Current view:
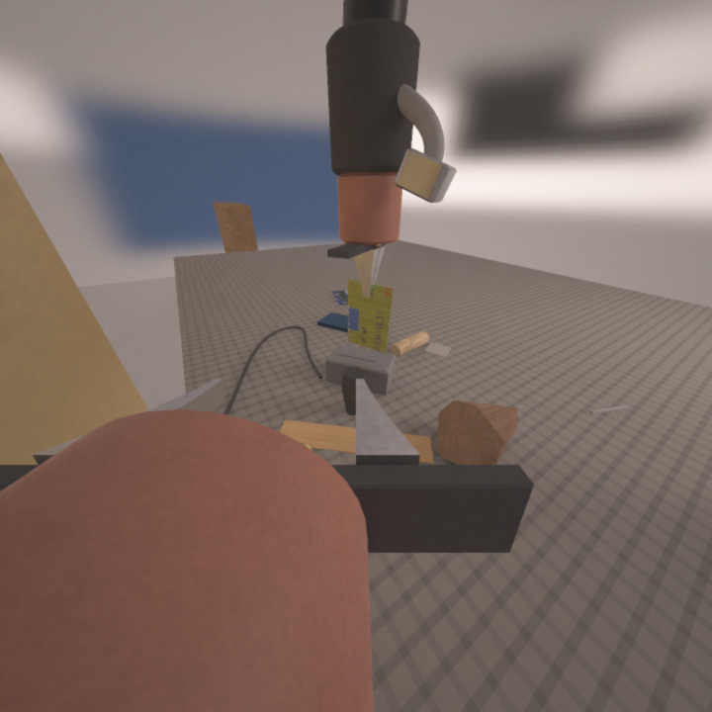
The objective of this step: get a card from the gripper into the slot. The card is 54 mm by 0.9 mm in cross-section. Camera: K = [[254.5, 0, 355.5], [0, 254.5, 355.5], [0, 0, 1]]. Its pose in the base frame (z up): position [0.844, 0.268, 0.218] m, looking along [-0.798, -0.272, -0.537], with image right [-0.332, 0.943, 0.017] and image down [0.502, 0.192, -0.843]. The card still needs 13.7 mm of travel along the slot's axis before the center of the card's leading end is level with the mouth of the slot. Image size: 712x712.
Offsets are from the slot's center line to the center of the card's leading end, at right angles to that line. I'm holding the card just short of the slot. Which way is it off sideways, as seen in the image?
Right.
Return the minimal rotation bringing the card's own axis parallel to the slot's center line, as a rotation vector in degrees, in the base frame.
[2, -5, 0]
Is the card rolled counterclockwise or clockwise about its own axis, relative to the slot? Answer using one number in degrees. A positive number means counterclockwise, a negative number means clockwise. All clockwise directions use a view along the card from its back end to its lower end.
-8
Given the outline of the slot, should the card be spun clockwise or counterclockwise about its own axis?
Counterclockwise
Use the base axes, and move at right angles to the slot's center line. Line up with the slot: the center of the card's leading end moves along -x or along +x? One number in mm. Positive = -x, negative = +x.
-9.2
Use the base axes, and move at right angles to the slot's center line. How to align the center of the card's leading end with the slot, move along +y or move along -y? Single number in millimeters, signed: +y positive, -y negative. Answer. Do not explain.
-10.2
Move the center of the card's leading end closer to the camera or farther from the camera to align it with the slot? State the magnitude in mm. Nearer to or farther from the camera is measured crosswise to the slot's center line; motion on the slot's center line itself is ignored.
Can't tell exactly from this view: somewhere between 9.0 mm closer and 1.0 mm farther. I'd look again from closer, or from another side.
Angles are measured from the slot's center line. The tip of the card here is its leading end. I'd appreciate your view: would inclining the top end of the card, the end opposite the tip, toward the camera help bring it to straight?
No
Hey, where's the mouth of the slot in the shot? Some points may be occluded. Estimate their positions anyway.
(356, 358)
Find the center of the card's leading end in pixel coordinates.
(366, 347)
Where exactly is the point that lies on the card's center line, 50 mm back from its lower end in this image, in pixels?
(368, 313)
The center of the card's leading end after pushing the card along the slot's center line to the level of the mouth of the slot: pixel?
(366, 356)
